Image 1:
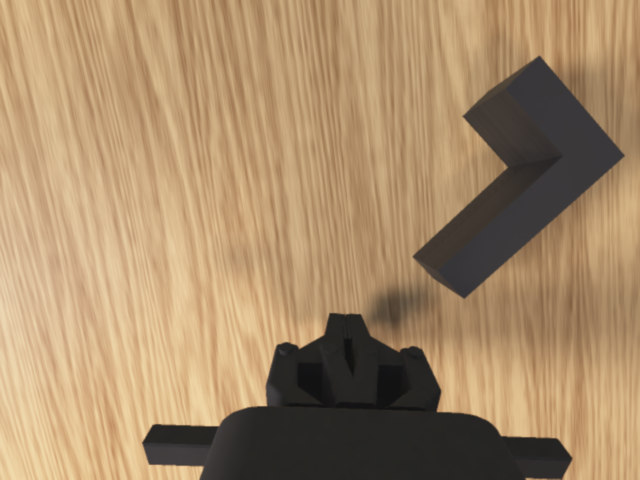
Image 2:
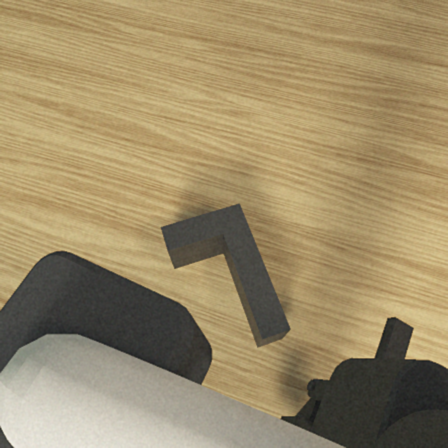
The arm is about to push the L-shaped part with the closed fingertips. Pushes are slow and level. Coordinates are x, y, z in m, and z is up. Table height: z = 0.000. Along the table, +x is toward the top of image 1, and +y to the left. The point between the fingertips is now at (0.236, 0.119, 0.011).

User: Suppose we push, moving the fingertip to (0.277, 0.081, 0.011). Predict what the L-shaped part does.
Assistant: It slides along with almost no turn.

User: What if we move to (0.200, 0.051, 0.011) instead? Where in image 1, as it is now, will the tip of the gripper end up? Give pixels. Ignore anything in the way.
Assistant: (496, 414)

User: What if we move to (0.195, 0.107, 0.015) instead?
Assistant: (371, 431)
